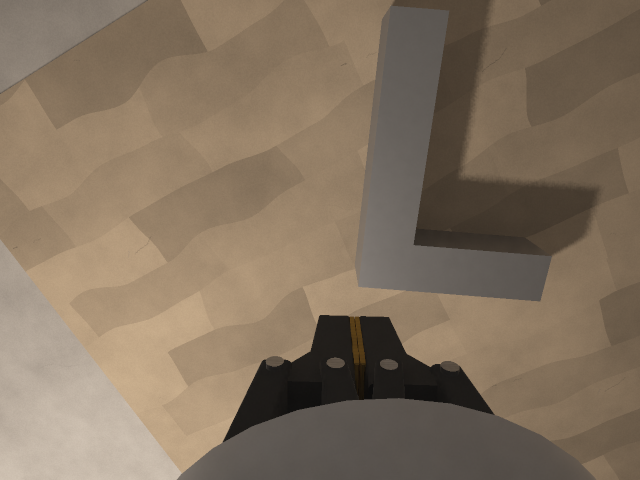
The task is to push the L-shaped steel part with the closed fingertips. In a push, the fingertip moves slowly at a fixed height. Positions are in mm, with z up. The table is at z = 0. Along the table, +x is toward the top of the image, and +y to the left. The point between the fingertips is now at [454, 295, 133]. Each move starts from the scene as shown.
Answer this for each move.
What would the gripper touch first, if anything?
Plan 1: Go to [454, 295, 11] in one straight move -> The L-shaped steel part
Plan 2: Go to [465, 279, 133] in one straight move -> Nothing
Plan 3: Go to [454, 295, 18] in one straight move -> The L-shaped steel part
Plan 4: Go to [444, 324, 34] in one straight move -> Nothing
